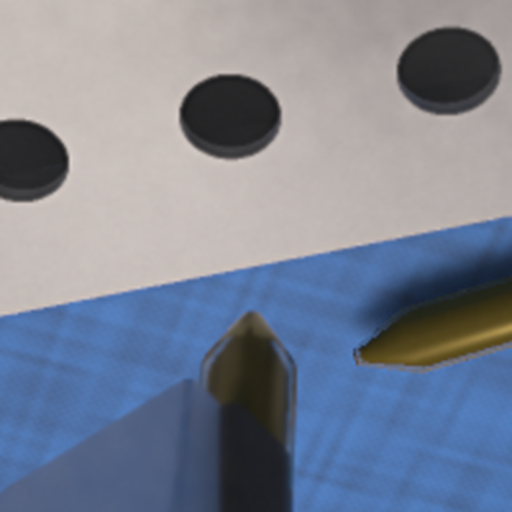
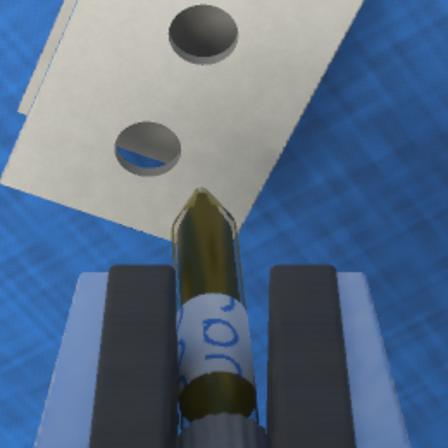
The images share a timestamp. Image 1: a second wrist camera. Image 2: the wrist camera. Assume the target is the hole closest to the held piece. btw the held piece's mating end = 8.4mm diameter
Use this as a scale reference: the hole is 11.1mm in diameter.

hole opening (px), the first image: (230, 117)
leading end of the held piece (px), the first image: (252, 320)
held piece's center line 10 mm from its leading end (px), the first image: (247, 392)
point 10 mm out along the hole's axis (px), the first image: (229, 171)
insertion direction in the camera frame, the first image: [0.02, -0.47, 0.88]
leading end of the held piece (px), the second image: (201, 193)
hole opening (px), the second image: (203, 35)
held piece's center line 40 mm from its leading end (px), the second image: (220, 431)
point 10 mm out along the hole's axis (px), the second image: (202, 69)
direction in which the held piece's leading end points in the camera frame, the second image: [-0.07, -0.42, 0.90]
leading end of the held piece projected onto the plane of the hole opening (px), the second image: (204, 52)
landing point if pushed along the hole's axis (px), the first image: (252, 101)
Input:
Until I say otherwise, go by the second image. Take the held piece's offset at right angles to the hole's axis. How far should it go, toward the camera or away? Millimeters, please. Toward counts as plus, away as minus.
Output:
+3.1 mm
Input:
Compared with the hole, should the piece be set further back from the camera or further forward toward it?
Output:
Further forward
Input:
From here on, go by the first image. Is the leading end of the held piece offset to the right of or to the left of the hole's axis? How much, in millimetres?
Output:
right, 2.4 mm
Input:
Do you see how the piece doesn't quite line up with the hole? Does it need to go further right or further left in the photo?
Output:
It needs to go further left.
